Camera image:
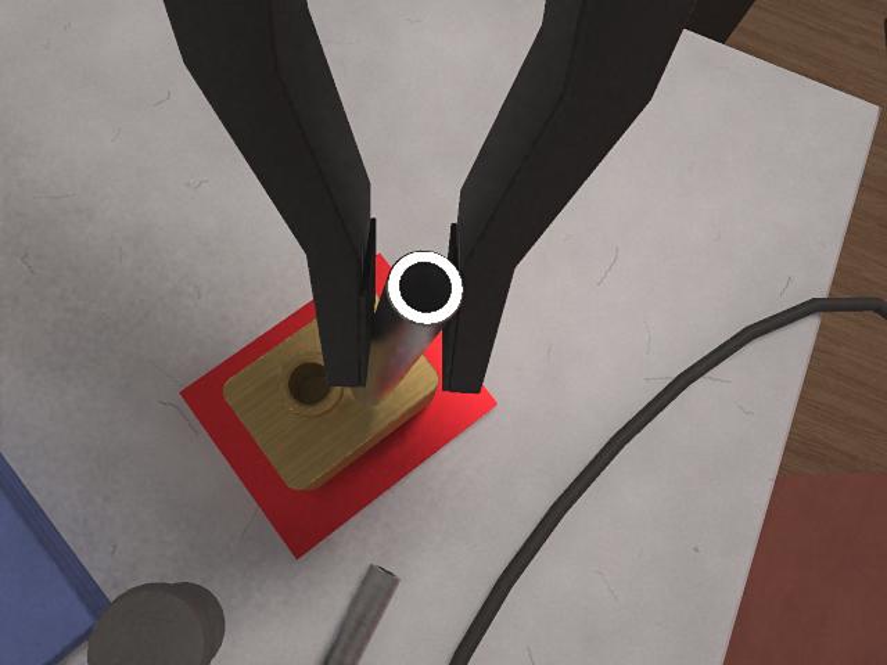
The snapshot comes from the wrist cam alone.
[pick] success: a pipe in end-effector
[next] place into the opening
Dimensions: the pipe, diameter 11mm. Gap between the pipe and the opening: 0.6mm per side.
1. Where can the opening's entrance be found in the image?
(309, 382)

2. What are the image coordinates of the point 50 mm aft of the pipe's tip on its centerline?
(391, 348)

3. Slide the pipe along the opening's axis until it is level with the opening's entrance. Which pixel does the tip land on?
(372, 390)

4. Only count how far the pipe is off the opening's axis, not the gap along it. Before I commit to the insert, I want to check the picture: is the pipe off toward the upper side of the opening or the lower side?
It's off toward the lower side in the picture.

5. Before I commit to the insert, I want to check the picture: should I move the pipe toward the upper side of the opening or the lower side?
Move it toward the upper side in the picture.

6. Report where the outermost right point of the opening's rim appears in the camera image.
(331, 382)

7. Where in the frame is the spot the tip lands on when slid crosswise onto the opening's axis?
(305, 377)

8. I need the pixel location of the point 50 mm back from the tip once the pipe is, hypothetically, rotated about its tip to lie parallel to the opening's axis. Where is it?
(361, 347)

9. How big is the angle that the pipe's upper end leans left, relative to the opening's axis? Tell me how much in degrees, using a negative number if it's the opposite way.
-7

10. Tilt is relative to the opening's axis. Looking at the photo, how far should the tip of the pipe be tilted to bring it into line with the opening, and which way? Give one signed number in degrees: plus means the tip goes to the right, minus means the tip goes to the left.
7°

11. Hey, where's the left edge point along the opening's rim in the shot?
(287, 382)

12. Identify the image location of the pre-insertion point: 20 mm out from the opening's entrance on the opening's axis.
(299, 370)

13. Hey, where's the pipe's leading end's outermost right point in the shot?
(391, 386)

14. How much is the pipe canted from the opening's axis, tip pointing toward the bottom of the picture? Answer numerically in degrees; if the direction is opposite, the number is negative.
0

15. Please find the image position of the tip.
(371, 385)

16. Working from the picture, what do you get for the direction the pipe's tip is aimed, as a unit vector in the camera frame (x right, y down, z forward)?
[-0.18, 0.21, 0.96]
